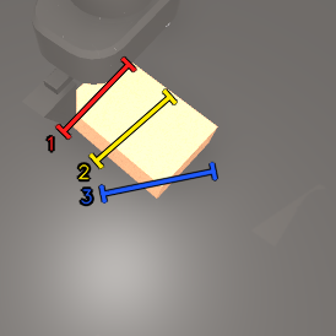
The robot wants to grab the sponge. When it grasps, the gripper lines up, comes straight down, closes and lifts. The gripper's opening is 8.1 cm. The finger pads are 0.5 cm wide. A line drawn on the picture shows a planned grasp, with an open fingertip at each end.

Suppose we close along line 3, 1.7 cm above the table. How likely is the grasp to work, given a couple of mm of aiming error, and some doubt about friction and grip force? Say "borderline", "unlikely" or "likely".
unlikely
